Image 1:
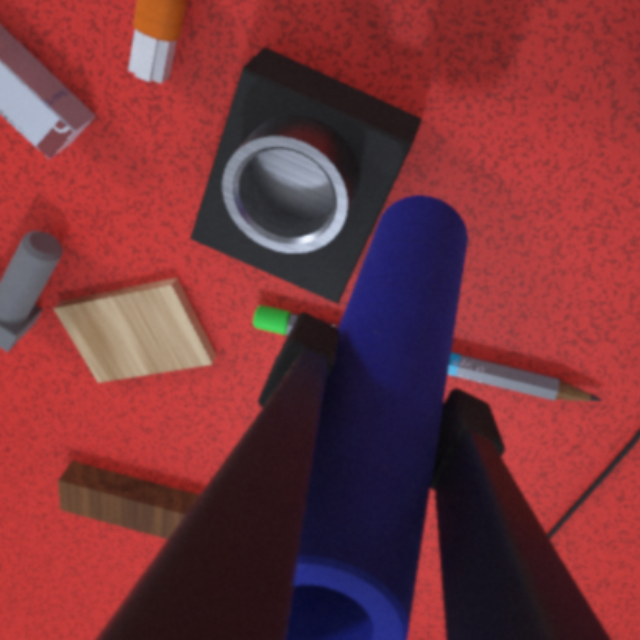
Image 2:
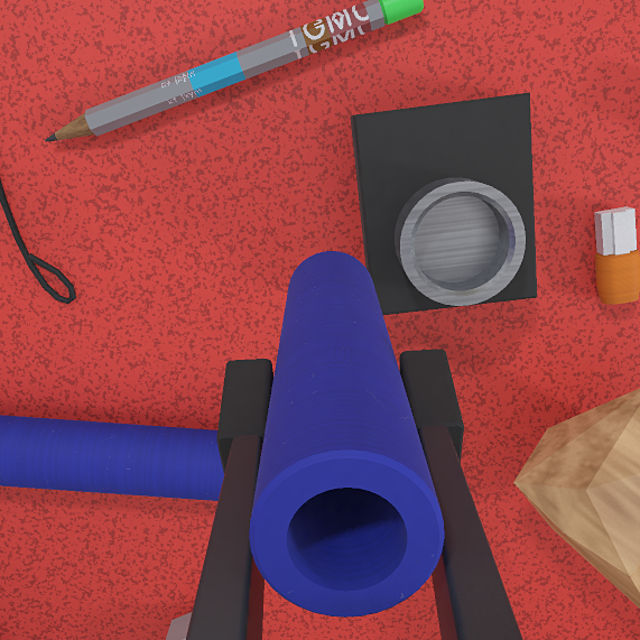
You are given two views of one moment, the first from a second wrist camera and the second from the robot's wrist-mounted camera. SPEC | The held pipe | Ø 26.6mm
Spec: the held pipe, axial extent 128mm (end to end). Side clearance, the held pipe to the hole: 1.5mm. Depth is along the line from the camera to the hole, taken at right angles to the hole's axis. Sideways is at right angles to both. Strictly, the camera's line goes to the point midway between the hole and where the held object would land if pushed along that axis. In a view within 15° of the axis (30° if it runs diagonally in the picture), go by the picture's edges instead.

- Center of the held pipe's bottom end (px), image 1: (422, 237)
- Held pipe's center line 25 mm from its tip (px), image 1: (410, 280)
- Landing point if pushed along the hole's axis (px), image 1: (424, 229)
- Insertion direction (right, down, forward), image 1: [0.18, -0.51, 0.84]

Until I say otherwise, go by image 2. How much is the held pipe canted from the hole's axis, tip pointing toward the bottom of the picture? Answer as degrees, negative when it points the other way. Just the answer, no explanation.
-2

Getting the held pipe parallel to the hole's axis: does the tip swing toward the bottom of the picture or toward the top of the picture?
Down
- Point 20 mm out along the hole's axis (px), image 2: (476, 256)
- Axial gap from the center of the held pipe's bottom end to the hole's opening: 4.5 mm
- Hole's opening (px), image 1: (284, 197)
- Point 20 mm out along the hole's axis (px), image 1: (263, 228)

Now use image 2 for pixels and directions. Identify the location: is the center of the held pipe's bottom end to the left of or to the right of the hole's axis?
Left

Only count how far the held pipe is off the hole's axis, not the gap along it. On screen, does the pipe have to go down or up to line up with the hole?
Up
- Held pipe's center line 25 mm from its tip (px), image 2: (332, 317)
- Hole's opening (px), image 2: (462, 245)

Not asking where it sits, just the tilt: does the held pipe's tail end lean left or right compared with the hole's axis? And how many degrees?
0 degrees
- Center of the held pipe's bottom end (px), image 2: (331, 293)
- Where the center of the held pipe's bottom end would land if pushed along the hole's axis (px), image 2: (331, 290)
